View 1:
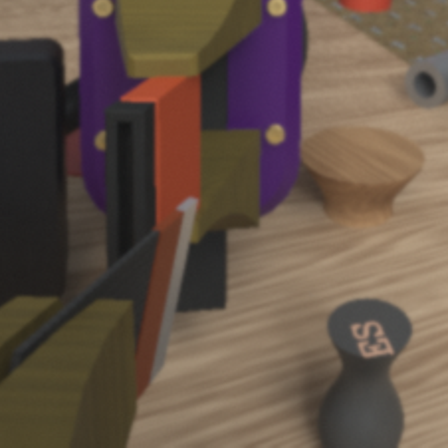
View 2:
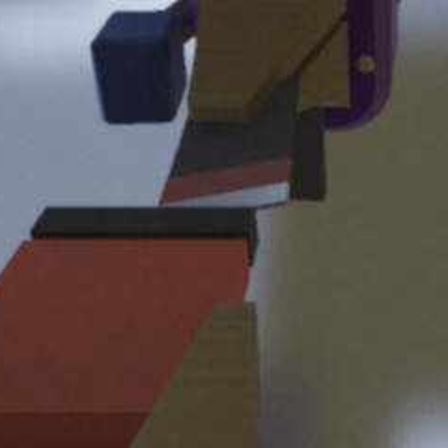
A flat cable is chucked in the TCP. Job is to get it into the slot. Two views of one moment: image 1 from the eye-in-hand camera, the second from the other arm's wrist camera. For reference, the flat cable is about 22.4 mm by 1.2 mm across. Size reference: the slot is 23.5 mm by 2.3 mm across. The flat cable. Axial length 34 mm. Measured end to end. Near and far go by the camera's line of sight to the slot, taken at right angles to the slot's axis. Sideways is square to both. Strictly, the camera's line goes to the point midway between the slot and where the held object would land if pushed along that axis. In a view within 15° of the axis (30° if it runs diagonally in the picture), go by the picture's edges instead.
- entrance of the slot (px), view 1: (124, 199)
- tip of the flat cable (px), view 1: (176, 282)
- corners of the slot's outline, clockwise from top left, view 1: (115, 122), (131, 123), (132, 274), (117, 274)
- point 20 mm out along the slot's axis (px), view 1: (59, 267)
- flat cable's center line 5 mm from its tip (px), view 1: (158, 302)
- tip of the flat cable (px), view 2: (219, 214)
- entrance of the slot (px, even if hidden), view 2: (155, 221)
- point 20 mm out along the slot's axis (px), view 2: (195, 134)
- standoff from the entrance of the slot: 16.7 mm
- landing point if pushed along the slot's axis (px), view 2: (191, 296)
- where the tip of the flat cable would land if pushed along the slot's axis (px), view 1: (212, 223)
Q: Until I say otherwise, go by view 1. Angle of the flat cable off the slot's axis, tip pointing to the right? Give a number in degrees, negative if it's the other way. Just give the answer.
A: 6
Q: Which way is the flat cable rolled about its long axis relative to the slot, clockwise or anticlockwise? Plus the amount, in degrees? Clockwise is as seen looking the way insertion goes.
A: 11 deg clockwise
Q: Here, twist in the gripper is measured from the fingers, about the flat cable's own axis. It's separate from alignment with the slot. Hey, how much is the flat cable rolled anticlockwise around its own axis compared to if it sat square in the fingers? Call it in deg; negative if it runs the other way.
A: -11
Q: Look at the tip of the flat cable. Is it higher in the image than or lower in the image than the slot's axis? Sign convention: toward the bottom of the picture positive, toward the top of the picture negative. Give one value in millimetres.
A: 3.6
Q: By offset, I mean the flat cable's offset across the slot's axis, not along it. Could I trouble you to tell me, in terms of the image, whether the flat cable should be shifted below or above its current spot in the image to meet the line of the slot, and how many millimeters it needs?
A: Above, 3.6 mm
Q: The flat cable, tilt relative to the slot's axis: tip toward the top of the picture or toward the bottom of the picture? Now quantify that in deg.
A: 3 deg down
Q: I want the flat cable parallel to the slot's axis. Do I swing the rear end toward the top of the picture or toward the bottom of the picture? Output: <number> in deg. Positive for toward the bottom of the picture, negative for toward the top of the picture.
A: 3
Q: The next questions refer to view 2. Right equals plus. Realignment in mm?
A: -8.2 mm
